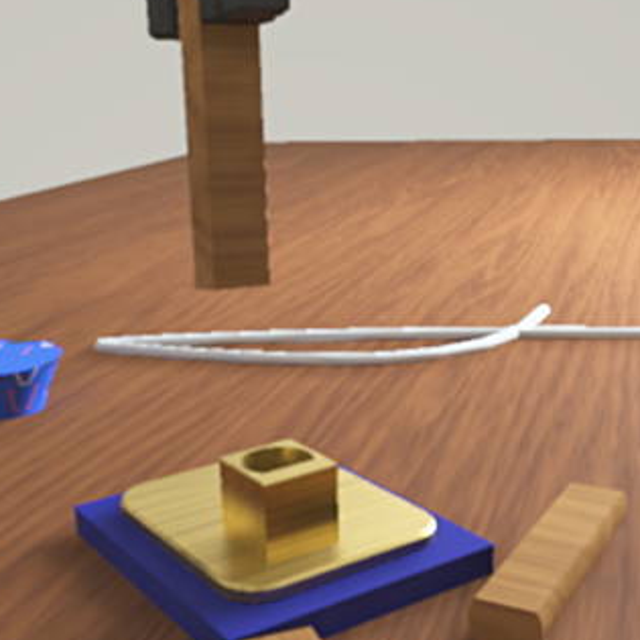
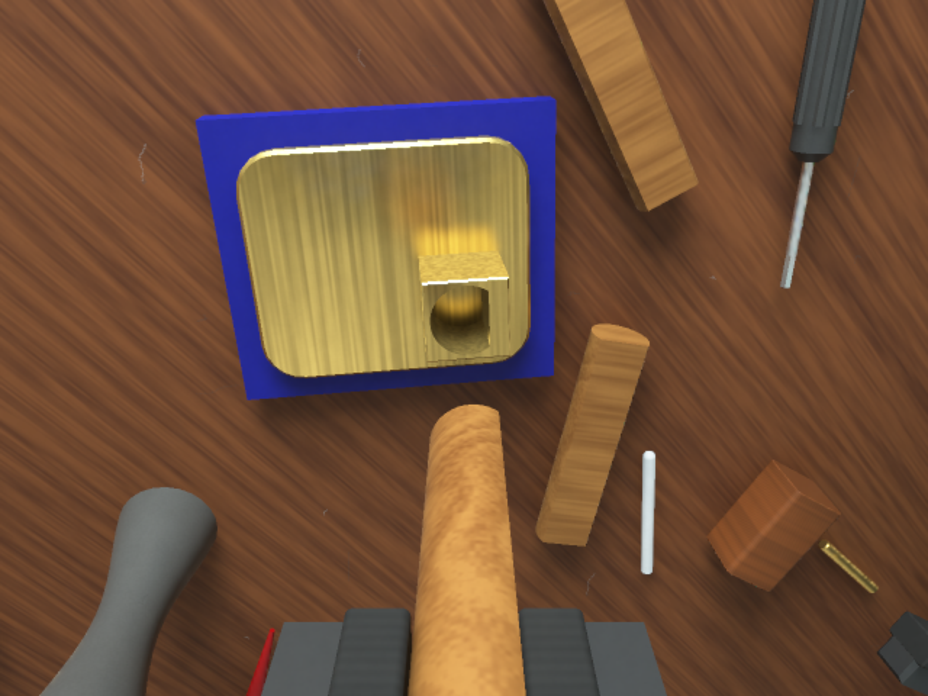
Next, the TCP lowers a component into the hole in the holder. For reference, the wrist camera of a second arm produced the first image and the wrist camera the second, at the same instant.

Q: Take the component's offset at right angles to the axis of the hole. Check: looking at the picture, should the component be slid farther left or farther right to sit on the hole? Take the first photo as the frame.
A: Farther right
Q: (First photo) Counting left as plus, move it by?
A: -8.7 mm
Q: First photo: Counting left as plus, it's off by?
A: 8.7 mm
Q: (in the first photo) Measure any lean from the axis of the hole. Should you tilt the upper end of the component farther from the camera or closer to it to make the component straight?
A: closer
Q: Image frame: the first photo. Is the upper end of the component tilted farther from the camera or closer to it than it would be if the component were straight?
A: farther
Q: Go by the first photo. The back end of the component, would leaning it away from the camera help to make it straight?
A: No
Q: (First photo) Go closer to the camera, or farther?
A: Farther.
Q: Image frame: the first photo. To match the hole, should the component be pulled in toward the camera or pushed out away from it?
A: Pushed out
